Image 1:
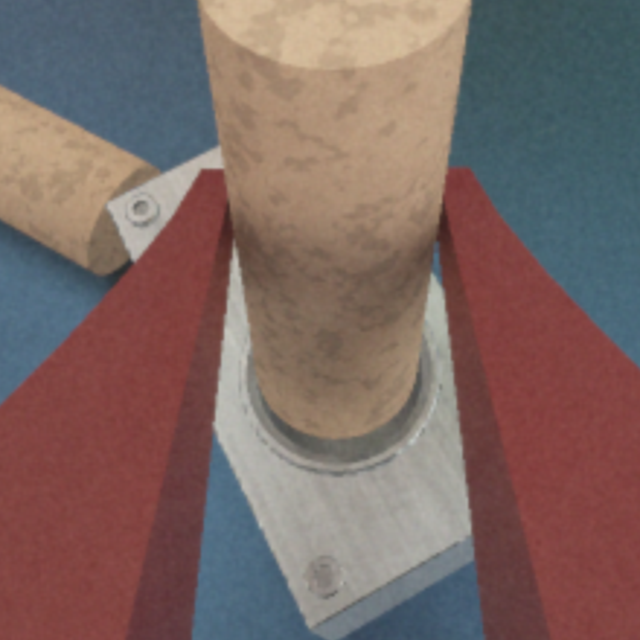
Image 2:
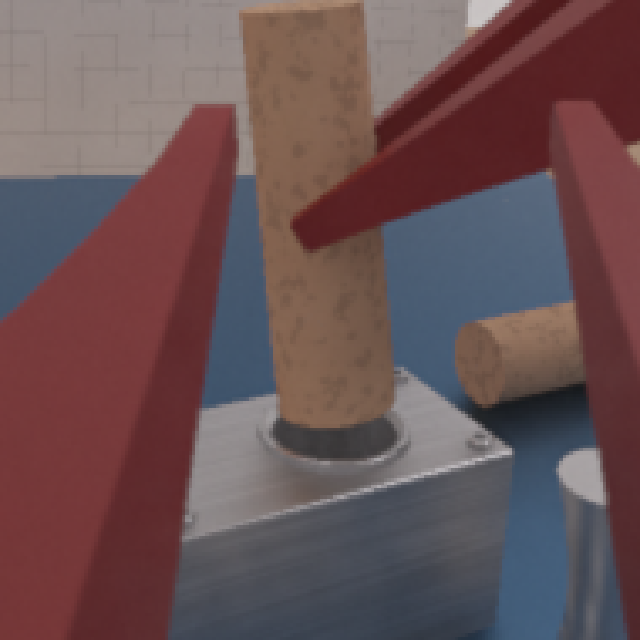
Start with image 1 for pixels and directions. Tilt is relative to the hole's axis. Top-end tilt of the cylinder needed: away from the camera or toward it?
The top end needs tilting 7° toward the camera.
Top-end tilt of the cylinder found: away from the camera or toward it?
The top end is tilted 7° away from the camera.
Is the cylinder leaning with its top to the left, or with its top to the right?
Top to the right
